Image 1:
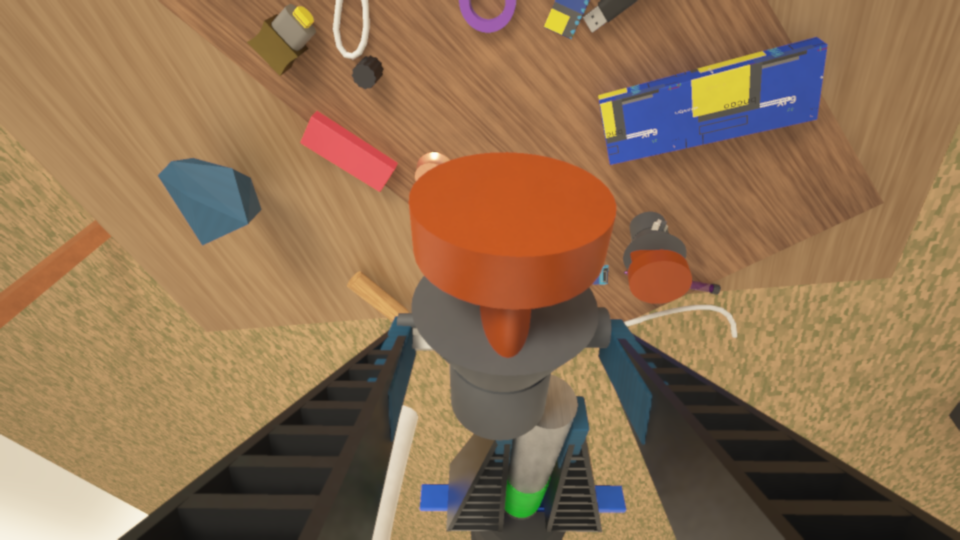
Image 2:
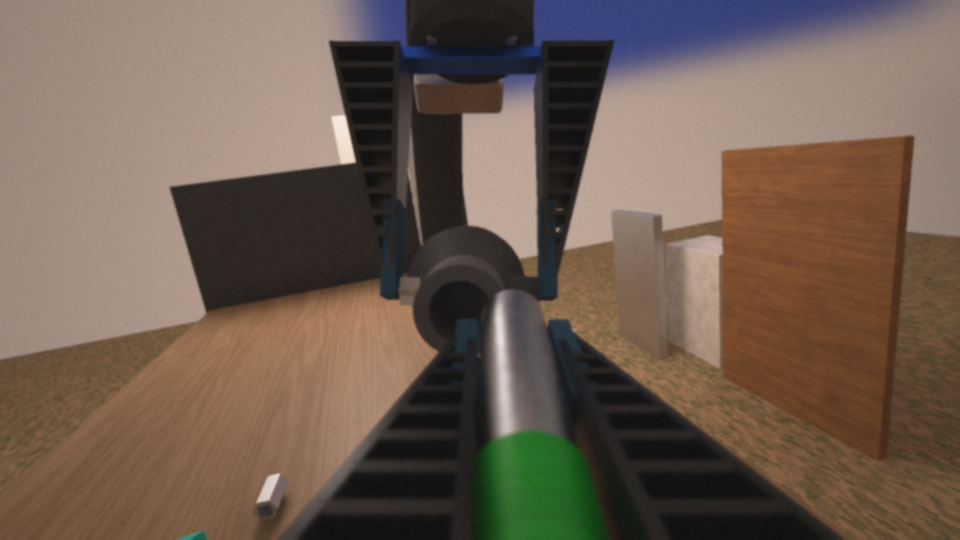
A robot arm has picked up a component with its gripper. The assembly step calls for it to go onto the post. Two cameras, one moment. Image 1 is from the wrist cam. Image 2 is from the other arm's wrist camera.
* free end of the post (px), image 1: (547, 400)
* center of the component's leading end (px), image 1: (498, 397)
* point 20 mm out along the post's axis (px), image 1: (556, 371)
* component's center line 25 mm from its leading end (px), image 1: (501, 349)
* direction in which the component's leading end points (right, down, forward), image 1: [-0.02, 0.78, 0.62]
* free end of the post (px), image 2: (512, 318)
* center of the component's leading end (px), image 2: (460, 311)
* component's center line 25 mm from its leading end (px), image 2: (463, 295)
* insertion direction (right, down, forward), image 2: [-0.02, 0.32, -0.95]
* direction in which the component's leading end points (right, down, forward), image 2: [-0.02, 0.17, -0.99]
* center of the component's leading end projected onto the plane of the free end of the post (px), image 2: (459, 315)
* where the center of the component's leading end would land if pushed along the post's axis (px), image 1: (497, 401)
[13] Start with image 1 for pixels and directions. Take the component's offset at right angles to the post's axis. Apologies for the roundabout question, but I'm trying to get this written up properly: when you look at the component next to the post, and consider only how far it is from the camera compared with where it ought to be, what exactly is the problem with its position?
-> It's too close to the camera
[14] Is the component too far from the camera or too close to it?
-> Too close to the camera, by 5 mm.
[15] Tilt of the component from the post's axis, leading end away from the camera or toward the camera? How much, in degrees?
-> 8° toward
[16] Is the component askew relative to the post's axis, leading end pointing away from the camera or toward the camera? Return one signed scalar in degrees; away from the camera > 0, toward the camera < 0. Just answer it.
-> -8
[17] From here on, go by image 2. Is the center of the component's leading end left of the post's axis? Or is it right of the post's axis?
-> left
